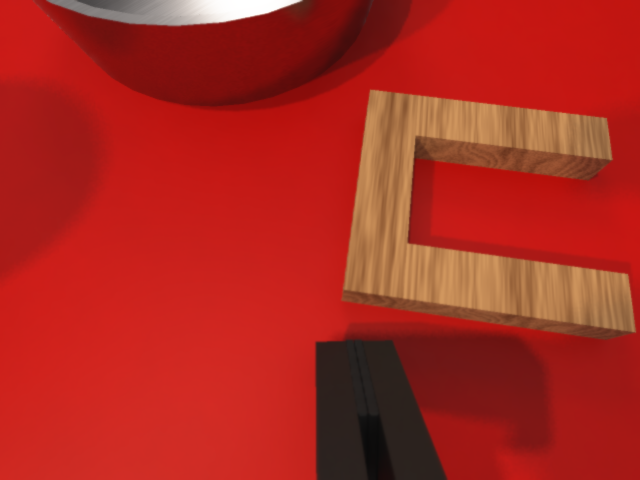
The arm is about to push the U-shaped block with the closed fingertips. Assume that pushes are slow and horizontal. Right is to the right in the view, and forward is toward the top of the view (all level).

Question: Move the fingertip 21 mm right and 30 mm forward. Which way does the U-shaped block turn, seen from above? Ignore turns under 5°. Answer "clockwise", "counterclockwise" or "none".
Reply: none

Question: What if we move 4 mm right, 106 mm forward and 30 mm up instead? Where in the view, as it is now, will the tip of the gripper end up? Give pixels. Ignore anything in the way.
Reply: (363, 1)
